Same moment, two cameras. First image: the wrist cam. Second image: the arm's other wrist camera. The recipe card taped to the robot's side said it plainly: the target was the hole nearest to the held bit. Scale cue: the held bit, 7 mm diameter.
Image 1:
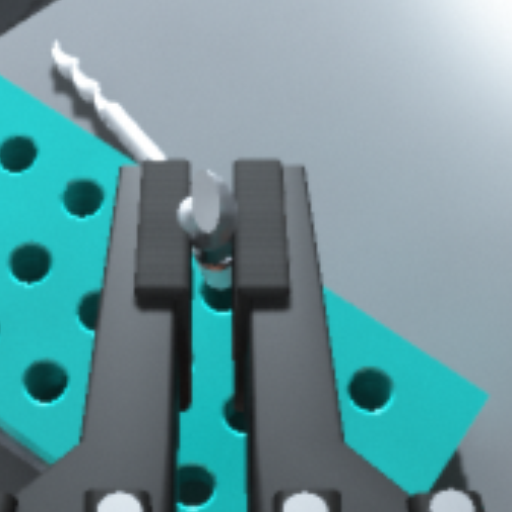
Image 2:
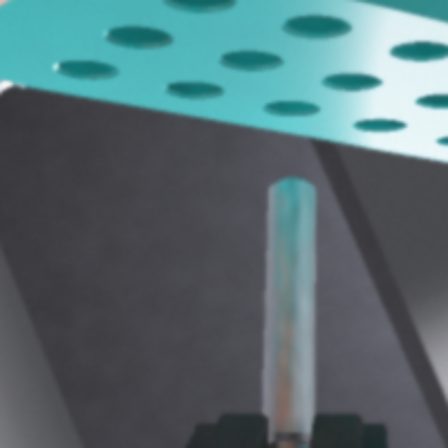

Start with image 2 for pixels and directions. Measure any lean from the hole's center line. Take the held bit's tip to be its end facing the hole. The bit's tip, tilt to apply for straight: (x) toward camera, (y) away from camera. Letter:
x

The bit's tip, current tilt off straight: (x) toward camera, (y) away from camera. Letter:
y

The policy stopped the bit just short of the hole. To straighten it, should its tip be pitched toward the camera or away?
Its tip should be pitched toward the camera.
